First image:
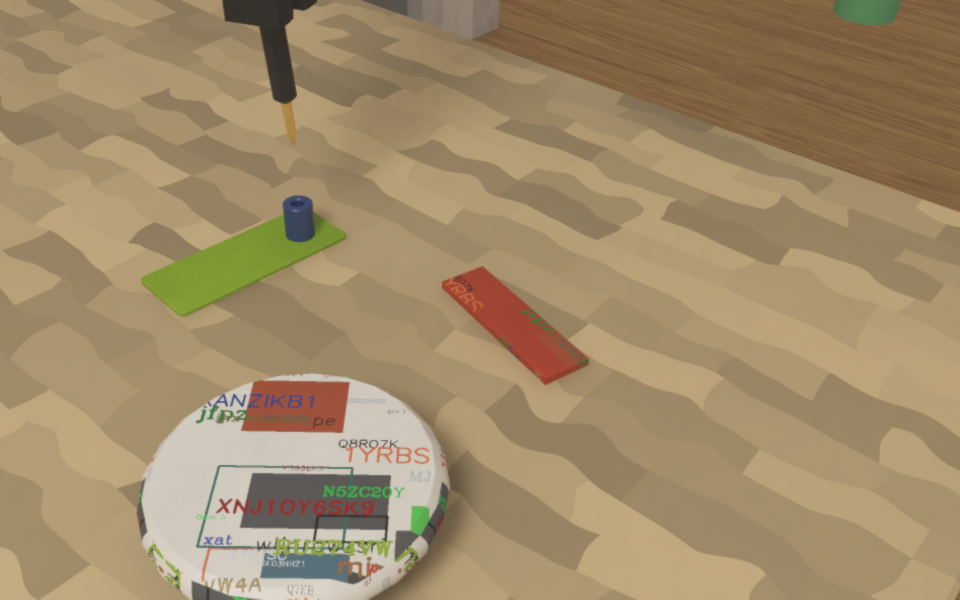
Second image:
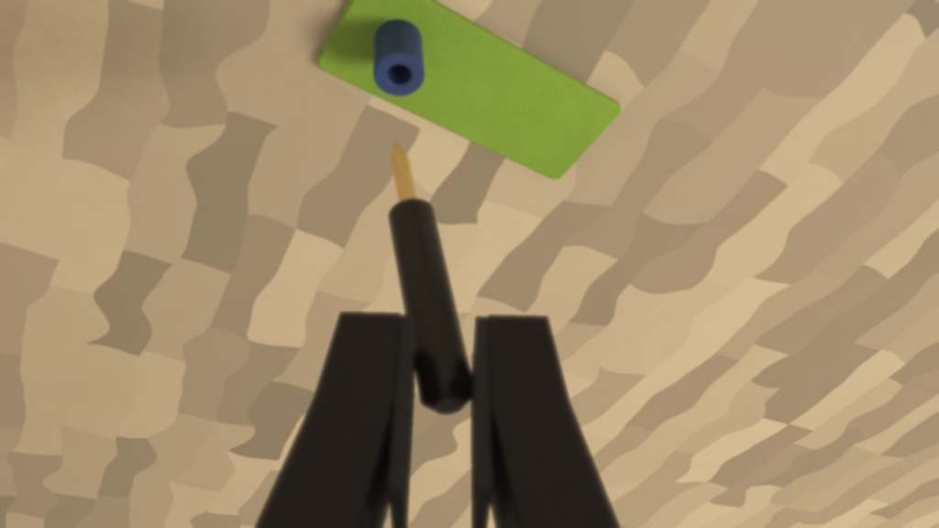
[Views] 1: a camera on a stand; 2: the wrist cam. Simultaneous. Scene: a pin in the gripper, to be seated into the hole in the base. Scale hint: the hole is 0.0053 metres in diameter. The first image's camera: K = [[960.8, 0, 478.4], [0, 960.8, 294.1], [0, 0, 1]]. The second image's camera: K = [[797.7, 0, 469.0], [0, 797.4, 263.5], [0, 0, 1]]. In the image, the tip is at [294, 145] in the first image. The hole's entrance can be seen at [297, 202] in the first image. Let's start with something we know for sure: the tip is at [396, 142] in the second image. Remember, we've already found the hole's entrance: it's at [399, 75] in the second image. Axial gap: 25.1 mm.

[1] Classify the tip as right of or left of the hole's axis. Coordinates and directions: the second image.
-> left
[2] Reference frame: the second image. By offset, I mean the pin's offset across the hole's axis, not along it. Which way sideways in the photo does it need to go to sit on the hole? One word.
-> right
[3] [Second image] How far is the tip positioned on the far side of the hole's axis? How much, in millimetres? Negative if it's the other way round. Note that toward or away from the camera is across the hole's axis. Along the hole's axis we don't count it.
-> -0.3
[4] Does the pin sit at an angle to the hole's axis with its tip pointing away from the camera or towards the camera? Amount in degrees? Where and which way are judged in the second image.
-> 2° towards
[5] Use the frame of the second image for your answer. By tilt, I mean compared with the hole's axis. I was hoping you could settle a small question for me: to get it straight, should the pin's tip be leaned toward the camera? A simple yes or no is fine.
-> No
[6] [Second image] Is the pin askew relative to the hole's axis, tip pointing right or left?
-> left
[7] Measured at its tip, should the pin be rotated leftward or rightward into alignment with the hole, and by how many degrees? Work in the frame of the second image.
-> Rightward, 7°
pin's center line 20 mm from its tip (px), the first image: [285, 100]
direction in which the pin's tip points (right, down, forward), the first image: [0.02, 0.72, 0.69]
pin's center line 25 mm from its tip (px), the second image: [413, 226]
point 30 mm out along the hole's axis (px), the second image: [401, 157]
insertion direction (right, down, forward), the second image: [-0.08, -0.73, 0.68]
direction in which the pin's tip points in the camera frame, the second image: [-0.19, -0.74, 0.65]
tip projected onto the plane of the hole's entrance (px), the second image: [395, 74]
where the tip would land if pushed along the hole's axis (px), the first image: [299, 201]
